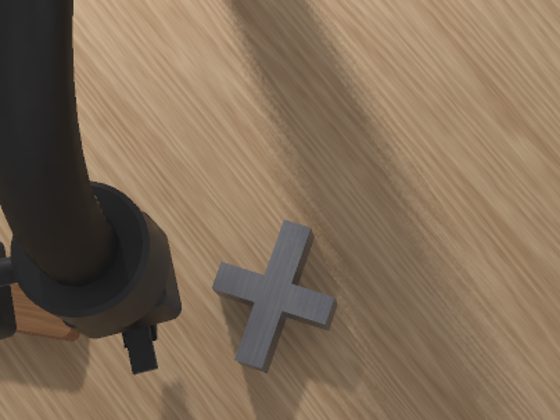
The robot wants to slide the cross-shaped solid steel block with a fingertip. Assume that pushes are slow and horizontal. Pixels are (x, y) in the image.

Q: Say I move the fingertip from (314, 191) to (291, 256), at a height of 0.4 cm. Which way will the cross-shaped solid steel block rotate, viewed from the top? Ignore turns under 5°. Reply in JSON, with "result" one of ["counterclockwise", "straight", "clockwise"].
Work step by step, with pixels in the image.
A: In the image, it goes mostly down.
The center of mass is at (275, 296).
The push's line passes through the center of mass.
Pushing down, through the center of mass, slides it with almost no turn.
Answer: {"result": "straight"}
